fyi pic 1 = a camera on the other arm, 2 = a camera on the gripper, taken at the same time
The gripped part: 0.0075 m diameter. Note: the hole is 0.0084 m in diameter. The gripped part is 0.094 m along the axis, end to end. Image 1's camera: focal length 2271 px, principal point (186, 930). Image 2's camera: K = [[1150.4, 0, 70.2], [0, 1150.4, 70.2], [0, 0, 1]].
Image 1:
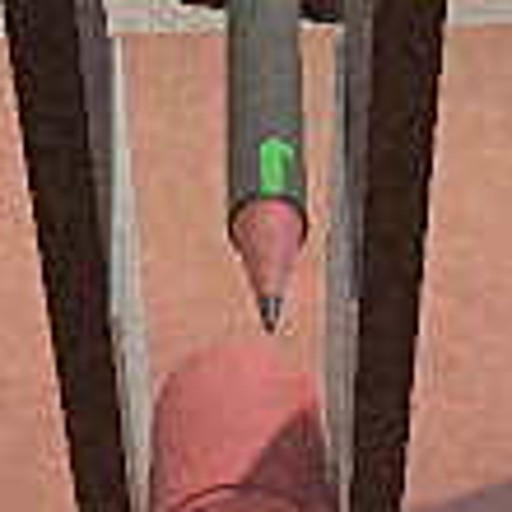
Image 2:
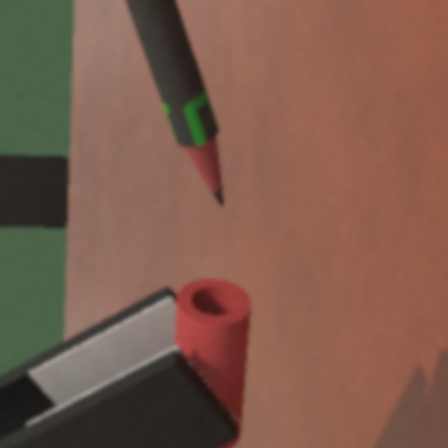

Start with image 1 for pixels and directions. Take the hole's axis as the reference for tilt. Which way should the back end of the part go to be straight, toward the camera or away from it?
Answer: Away from the camera, by 19.0°.
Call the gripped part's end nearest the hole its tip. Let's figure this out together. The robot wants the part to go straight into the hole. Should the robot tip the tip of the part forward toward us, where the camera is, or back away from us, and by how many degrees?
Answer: Forward toward us, 19.0 degrees.
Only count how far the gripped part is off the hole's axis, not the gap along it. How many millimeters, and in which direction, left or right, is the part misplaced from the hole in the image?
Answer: 3.2 mm, right
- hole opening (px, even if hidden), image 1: (237, 425)
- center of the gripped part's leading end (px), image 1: (270, 329)
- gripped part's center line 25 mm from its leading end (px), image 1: (266, 163)
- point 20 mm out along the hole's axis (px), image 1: (234, 342)
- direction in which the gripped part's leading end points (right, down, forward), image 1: [-0.01, 0.79, -0.61]
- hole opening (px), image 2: (213, 300)
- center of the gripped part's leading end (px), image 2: (222, 205)
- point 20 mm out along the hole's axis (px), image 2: (219, 208)
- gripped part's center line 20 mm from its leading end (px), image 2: (188, 108)
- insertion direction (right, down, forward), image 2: [0.01, 0.89, 0.45]
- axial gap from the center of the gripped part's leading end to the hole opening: 22.8 mm
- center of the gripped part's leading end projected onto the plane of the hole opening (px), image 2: (215, 311)
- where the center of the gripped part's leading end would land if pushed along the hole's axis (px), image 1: (276, 422)
